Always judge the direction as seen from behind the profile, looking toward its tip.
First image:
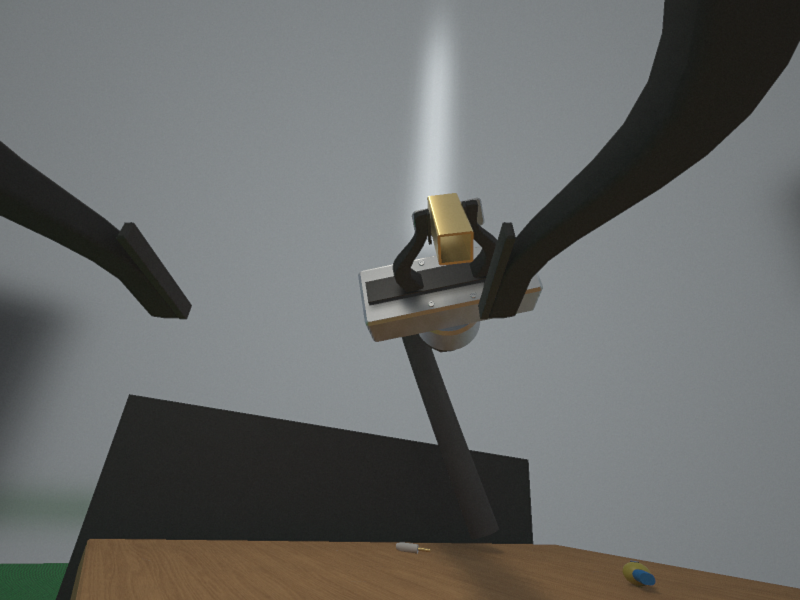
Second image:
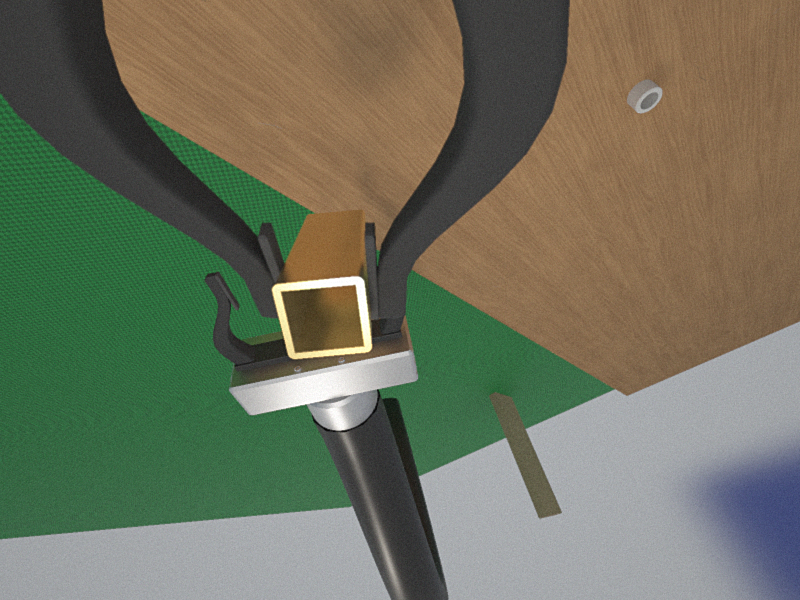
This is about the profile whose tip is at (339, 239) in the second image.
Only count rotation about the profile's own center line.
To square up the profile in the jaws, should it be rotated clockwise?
yes
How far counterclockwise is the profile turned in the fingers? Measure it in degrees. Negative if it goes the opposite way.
4.4
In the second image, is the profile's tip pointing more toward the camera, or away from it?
away
